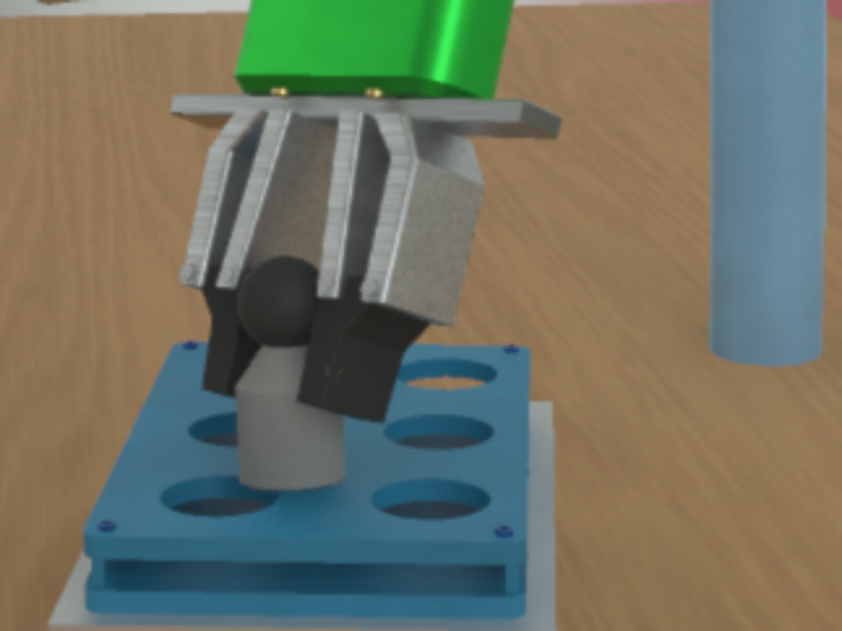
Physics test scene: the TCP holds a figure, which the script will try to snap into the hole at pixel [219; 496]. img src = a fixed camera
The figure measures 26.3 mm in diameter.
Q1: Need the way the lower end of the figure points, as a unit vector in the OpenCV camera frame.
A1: [0.04, 0.99, 0.10]

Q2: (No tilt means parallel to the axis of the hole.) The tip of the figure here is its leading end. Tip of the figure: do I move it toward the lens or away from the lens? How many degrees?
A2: Away from the lens, 8.0°

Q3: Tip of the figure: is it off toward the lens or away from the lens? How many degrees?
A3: Toward the lens, 8.0°

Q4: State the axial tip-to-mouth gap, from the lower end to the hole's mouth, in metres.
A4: 0.002 m

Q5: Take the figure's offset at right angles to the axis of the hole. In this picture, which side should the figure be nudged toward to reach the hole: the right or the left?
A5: It should be nudged toward the left.

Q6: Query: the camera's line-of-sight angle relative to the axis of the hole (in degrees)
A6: 70.2°

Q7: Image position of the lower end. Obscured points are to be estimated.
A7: (293, 479)

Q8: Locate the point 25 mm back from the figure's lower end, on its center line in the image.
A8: (288, 380)

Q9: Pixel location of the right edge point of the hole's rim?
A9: (279, 494)

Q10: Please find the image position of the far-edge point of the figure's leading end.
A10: (292, 469)

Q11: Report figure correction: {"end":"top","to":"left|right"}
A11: {"end":"top","to":"right"}

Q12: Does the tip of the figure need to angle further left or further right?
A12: Further left

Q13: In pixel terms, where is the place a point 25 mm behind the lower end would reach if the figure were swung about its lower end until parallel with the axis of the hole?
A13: (292, 383)

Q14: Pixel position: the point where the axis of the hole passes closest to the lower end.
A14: (219, 488)

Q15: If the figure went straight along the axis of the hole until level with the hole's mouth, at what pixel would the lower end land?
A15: (293, 487)

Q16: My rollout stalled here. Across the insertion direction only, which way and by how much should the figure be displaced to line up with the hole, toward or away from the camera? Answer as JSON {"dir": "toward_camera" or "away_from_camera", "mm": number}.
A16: {"dir": "toward_camera", "mm": 5}

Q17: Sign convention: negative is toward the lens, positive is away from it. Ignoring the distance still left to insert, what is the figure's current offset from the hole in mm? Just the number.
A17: 5
